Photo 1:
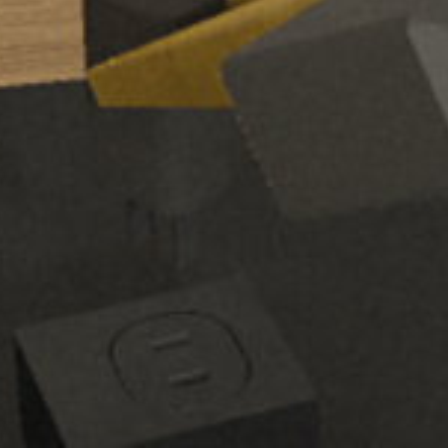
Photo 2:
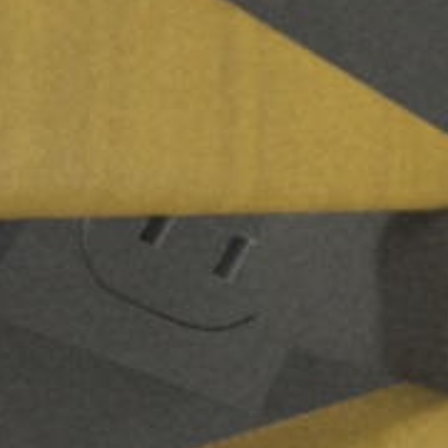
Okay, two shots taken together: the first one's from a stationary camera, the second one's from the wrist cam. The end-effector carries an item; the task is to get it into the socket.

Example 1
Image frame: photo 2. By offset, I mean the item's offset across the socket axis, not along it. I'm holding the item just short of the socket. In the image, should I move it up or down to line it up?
up
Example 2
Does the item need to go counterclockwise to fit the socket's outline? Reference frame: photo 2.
No
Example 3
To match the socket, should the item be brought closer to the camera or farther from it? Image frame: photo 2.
Closer
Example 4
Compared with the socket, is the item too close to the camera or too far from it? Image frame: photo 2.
Too far
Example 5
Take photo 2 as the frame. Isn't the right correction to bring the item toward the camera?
Yes
